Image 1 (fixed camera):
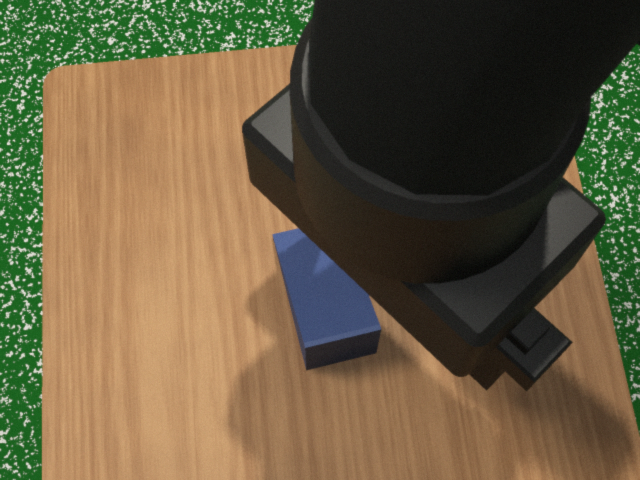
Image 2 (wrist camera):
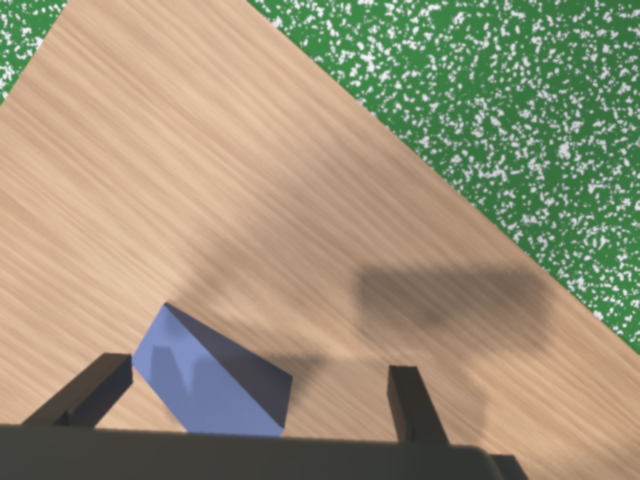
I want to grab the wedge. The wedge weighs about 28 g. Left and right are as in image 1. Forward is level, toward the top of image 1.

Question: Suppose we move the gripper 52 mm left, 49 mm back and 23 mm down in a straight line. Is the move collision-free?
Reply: Yes
